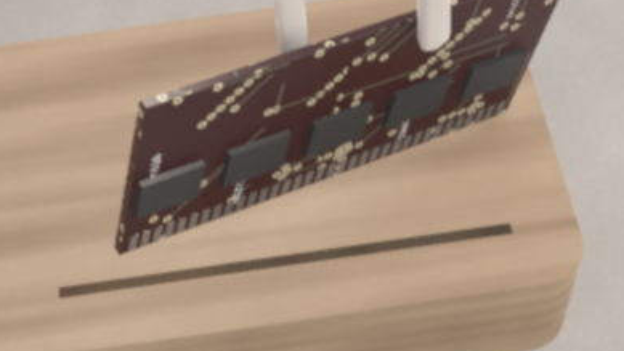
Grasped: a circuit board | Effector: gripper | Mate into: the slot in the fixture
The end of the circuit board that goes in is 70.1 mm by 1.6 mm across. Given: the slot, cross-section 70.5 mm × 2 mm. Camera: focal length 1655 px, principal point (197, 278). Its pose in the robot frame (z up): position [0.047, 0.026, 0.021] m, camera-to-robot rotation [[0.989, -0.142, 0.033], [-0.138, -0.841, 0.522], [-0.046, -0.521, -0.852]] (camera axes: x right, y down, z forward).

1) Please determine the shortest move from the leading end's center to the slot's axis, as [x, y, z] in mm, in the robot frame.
[-6.8, -9.7, 0.0]

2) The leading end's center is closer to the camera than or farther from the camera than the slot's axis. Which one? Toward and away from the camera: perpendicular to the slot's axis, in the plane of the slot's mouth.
farther

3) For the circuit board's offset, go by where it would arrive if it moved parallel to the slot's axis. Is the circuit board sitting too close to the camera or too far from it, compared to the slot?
Too far

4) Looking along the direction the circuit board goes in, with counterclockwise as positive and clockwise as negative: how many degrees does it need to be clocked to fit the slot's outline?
-21°

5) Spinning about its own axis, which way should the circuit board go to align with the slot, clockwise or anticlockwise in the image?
It should go clockwise.

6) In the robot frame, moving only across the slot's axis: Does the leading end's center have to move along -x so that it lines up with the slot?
yes

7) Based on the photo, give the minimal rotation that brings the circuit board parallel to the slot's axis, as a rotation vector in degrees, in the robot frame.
[0, -11, 0]

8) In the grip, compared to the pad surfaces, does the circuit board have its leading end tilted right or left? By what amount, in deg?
left, 15 degrees

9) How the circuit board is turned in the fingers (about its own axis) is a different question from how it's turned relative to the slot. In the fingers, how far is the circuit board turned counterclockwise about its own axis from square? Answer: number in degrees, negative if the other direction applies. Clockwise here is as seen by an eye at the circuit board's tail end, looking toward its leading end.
+21

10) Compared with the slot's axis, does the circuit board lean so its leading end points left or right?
left

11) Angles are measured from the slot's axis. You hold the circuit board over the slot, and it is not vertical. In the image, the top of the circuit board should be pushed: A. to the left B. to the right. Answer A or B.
A

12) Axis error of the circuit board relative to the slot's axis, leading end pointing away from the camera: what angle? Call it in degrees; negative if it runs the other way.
-2
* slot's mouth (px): (286, 260)
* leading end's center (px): (319, 177)
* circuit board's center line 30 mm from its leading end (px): (362, 48)
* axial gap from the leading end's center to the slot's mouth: 6.9 mm
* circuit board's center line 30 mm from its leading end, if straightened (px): (323, 52)
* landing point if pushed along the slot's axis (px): (318, 202)
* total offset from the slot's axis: 11.9 mm
